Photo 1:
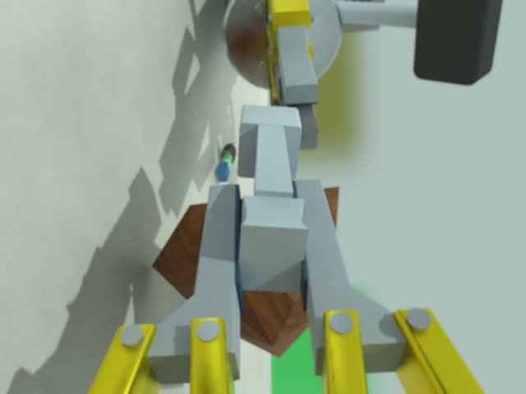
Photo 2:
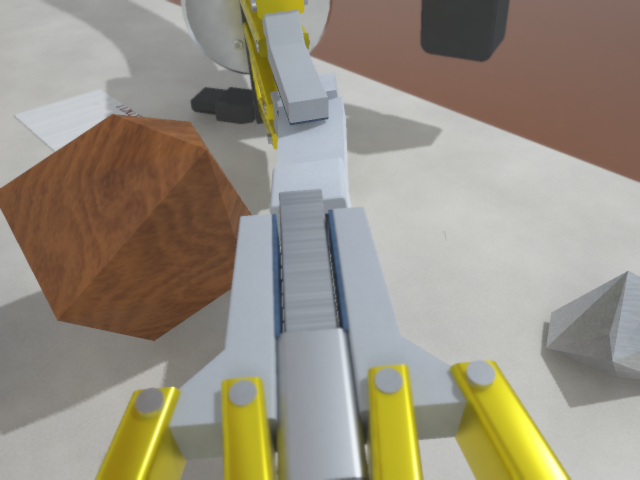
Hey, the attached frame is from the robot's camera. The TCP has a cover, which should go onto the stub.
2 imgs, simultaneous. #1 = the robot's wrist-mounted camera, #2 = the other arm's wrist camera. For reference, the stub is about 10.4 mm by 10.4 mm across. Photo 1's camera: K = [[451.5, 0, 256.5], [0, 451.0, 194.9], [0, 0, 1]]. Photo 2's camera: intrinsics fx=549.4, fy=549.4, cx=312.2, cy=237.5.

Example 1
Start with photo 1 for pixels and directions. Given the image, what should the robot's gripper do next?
Tilt the cover's back end 4° away from the camera, pivoting on its leading end. Turn it 8° counterclockwise, as seen from its back end. Shift the cover 13 mm right and 4 mm away from the camera. Then slide it straight on.
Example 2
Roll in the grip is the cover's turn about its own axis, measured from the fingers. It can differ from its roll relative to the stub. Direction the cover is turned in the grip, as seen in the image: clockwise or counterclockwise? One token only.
clockwise
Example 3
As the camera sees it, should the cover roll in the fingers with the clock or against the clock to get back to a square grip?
against the clock
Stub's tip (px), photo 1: [302, 130]
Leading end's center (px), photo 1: [268, 132]
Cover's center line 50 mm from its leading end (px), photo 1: [269, 206]
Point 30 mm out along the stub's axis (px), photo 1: [311, 172]
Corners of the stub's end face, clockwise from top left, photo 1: [288, 118], [316, 116], [315, 141], [288, 143]
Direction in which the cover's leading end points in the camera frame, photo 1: [0.01, -0.52, 0.85]
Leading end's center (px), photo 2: [313, 230]
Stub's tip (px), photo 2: [301, 206]
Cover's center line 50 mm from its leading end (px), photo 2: [312, 129]
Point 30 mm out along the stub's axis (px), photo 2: [296, 137]
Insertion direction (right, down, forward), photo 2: [0.07, 0.70, -0.71]
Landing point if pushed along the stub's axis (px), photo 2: [314, 242]
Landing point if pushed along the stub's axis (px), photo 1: [267, 126]
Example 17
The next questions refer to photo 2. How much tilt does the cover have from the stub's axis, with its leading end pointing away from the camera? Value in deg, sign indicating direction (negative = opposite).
-2
